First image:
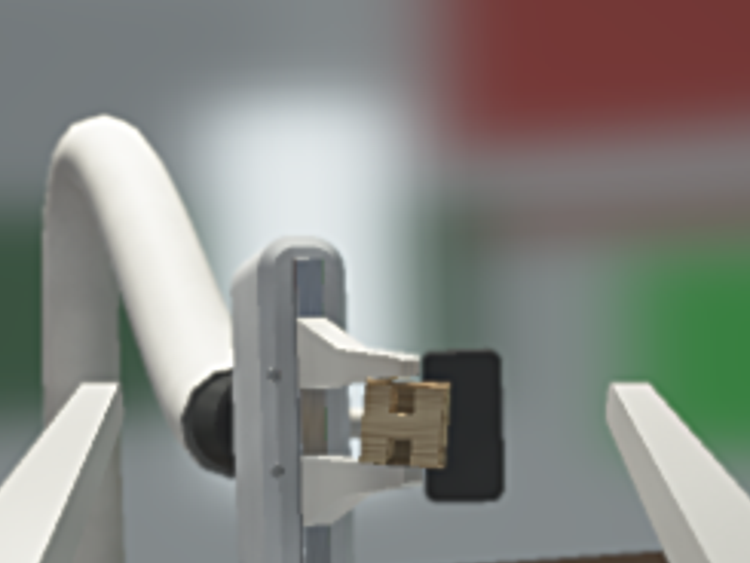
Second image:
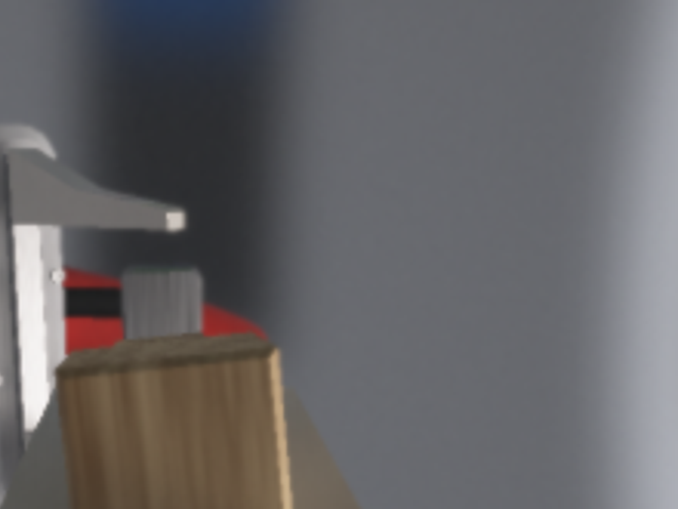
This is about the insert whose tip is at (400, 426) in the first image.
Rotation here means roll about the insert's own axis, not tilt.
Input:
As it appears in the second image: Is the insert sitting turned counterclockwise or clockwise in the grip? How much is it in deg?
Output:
counterclockwise, 6 degrees
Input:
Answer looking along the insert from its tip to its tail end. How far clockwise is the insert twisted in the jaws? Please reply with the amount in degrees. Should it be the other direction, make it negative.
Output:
6
